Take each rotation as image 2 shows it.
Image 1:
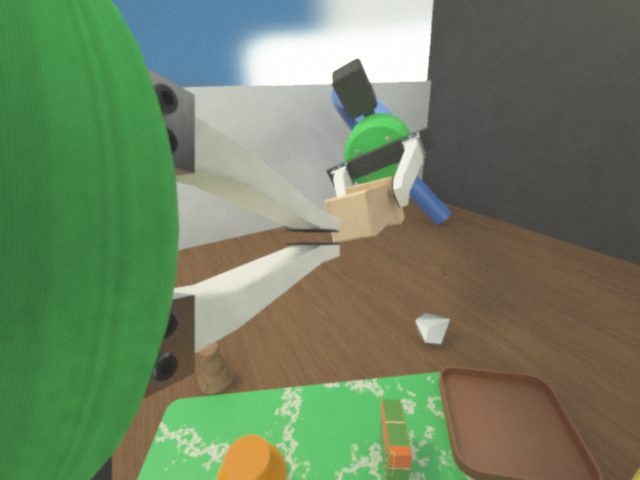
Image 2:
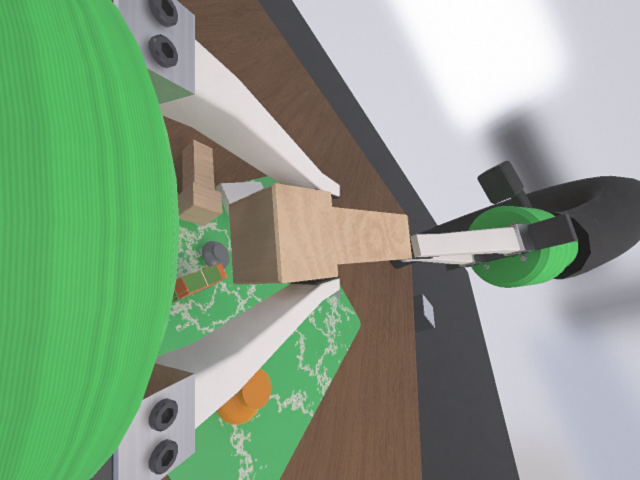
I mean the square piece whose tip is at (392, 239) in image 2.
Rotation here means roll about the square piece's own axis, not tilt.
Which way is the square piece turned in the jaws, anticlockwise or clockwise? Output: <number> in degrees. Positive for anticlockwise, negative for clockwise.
7.0
